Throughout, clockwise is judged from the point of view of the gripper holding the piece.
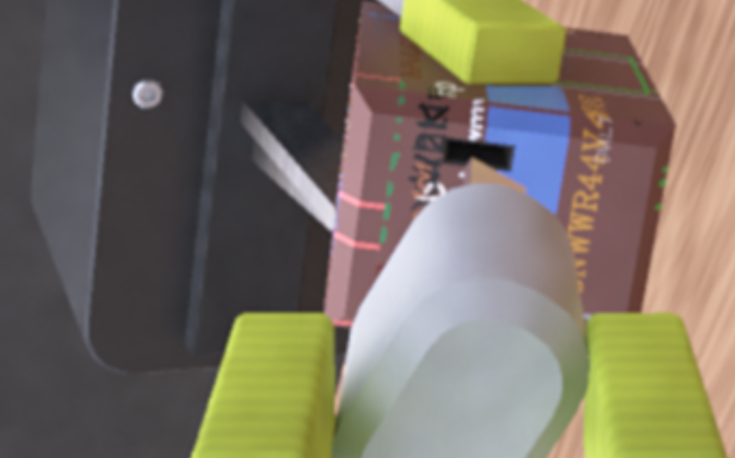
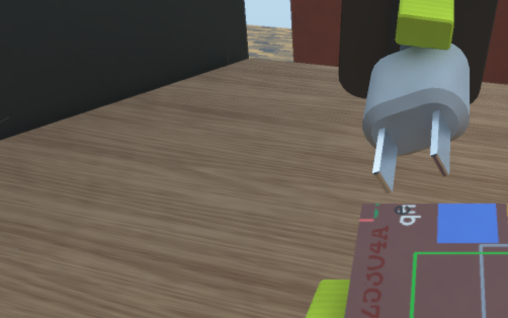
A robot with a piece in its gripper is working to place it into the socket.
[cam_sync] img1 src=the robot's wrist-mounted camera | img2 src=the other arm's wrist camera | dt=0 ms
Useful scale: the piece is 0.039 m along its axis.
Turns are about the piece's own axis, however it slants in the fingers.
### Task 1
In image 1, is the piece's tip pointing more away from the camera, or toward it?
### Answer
Away
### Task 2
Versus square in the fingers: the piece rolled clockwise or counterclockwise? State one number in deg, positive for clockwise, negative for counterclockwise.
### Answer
30
